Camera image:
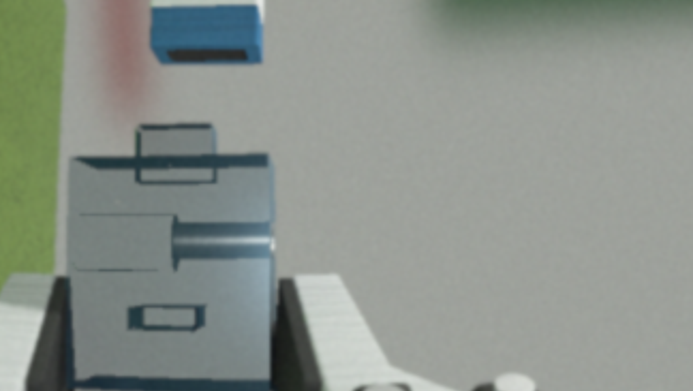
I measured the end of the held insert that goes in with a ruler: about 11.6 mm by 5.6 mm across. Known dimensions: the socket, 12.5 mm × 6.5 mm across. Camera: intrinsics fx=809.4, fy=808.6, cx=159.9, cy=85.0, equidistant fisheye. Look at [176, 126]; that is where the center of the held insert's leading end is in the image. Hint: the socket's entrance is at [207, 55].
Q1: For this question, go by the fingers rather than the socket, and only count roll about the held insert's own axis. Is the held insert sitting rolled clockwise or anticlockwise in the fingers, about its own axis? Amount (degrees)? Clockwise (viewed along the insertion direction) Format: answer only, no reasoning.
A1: anticlockwise, 10 deg

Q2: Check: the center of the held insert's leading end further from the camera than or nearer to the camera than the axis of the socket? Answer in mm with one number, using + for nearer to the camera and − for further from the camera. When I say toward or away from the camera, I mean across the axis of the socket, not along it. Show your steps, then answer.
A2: Tip at [176, 126], socket at [207, 55]
Gap along the axis ≈ 12.2 mm
Pushed straight in, it lands at [179, 48]
Its miss has a component of 6.2 px nearer to the camera
Scale that way ≈ 1.92 px/mm
Offset = 6.2 / 1.92 = 3.2 mm
Answer: 3.2

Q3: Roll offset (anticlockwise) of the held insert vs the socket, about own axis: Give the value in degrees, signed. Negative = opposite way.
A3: 1

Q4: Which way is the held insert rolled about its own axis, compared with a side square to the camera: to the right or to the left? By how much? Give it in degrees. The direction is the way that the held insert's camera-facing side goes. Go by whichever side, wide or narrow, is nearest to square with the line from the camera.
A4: left, 10 deg

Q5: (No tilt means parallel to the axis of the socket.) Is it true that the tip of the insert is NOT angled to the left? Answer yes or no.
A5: no

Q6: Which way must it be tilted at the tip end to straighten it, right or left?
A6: right
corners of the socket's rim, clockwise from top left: [164, 49], [245, 48], [248, 60], [171, 61]
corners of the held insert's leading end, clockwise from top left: [136, 124], [210, 122], [215, 128], [144, 130]
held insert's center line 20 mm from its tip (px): [175, 261]
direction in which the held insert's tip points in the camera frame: [0.01, -0.97, 0.22]
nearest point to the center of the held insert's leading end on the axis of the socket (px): [205, 131]
